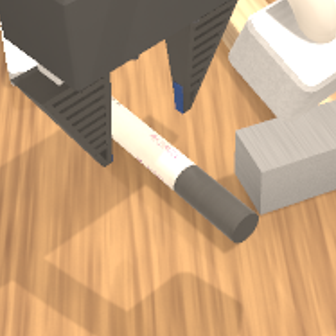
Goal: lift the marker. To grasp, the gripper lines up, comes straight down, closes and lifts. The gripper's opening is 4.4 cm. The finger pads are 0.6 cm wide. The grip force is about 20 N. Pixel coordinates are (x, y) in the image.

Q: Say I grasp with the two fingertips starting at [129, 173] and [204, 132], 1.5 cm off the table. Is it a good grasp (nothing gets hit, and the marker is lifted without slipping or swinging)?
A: No
